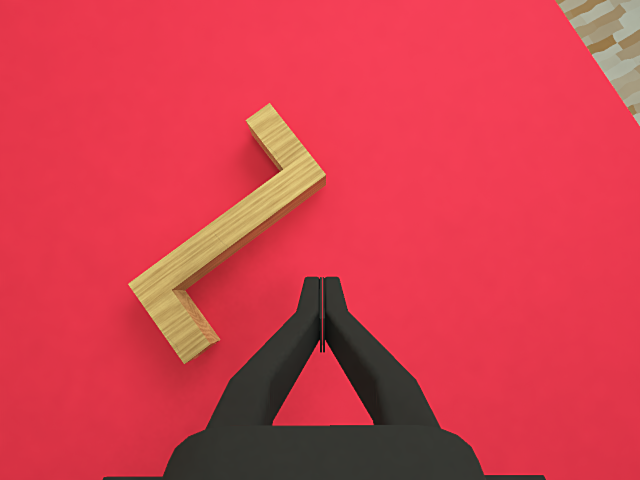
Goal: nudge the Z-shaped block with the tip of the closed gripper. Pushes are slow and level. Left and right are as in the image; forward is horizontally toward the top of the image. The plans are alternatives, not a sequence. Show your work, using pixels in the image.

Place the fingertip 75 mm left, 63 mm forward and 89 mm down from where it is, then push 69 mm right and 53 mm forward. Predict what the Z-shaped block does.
Center of mass: (232, 231)
Path: (198, 187) to (312, 104)
Looking along the push, its line passes 33 mm left of the center of mass.
Pushing on the left turns it clockwise.
Answer: It slides, and turns clockwise by about 15° (seen from above).

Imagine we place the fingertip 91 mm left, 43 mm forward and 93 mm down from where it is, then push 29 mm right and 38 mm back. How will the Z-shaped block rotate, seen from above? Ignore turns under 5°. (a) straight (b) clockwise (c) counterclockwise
Center of mass: (232, 231)
Path: (172, 221) to (217, 283)
Looking along the push, its line passes 26 mm right of the center of mass.
Pushing on the right turns it counterclockwise.
Answer: c
